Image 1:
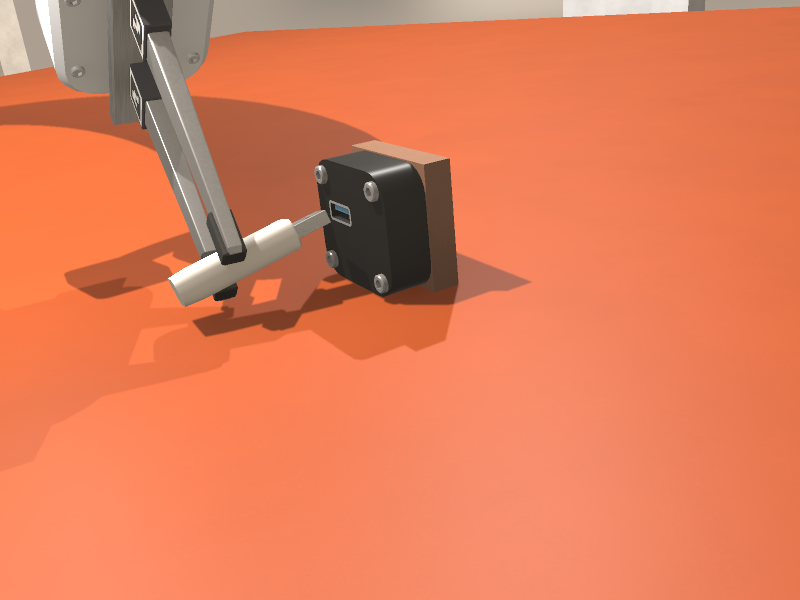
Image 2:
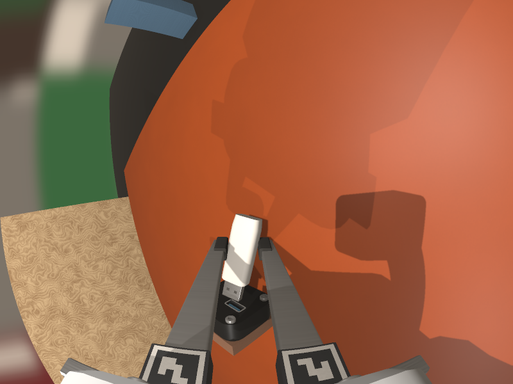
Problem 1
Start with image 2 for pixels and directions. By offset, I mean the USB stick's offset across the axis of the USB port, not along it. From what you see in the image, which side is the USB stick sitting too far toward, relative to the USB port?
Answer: The left
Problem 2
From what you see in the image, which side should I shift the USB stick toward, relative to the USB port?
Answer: The right
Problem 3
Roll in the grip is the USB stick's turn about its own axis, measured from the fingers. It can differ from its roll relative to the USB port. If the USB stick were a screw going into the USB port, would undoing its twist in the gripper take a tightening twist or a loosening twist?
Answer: It would take a loosening twist of 27.4 degrees.
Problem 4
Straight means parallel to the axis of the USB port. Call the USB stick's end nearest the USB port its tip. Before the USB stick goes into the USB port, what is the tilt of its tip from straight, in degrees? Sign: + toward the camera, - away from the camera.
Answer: +5.2°
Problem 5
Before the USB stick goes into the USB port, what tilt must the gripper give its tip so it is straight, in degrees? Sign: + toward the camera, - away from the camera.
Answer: -5.2°
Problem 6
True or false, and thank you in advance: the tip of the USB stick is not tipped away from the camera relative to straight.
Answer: True
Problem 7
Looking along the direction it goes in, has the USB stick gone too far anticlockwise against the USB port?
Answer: Yes
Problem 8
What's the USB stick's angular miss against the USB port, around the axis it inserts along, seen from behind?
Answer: 17.4 degrees counterclockwise
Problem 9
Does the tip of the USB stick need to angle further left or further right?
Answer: Further right
